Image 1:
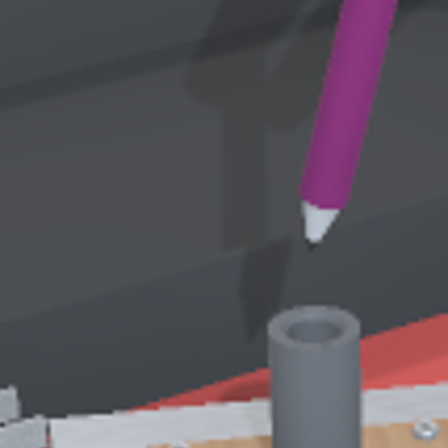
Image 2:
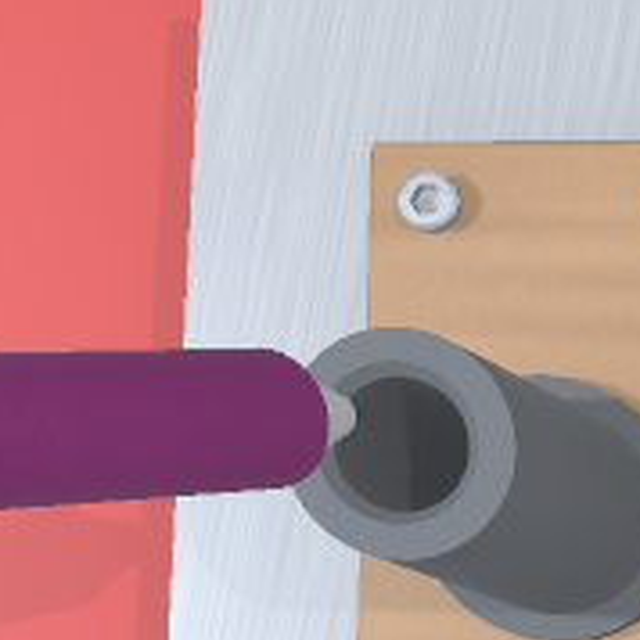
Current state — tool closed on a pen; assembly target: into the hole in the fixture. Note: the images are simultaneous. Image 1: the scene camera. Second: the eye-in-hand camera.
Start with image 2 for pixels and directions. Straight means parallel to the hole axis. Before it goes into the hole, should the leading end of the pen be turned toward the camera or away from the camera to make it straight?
away
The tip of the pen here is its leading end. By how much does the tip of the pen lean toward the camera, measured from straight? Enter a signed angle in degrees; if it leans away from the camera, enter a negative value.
3°
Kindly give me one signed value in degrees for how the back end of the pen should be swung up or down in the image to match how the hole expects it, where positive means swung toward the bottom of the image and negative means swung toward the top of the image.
-14°
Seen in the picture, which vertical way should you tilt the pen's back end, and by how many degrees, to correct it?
Up, 14°
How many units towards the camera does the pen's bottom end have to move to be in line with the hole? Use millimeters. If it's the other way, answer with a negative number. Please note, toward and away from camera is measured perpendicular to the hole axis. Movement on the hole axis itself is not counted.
-3.1
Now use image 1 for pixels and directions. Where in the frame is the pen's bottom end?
[310, 249]
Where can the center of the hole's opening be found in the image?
[313, 327]
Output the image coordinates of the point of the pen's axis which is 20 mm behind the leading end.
[333, 154]
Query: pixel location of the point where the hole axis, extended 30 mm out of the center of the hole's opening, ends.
[309, 174]
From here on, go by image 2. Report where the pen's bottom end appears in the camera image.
[359, 413]
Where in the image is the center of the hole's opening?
[394, 441]
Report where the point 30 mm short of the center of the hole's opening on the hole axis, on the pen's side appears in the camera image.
[207, 360]
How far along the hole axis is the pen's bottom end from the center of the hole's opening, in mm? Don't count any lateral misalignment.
13.9 mm
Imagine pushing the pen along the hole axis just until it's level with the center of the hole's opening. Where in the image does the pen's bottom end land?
[440, 448]
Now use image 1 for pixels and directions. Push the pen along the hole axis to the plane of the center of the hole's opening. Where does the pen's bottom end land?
[312, 319]
